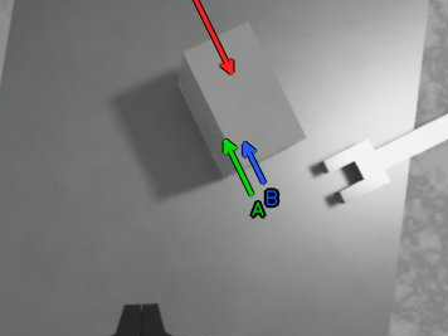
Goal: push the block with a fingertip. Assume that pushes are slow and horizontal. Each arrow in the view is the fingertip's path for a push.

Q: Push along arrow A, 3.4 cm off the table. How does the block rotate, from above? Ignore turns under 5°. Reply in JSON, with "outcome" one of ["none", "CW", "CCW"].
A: {"outcome": "CW"}
